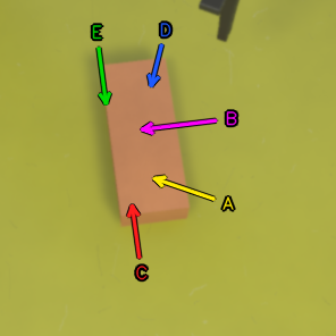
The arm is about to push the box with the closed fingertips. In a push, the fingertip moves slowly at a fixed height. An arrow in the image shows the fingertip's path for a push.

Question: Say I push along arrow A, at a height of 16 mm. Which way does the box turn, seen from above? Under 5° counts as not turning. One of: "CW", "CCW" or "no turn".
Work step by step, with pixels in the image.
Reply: The push goes from (213, 198) to (154, 178).
In the image, it goes mostly left.
The center of mass is at (143, 141).
The push's line passes below the center of mass.
Pushing left, below the center of mass, turns it clockwise.
Answer: CW
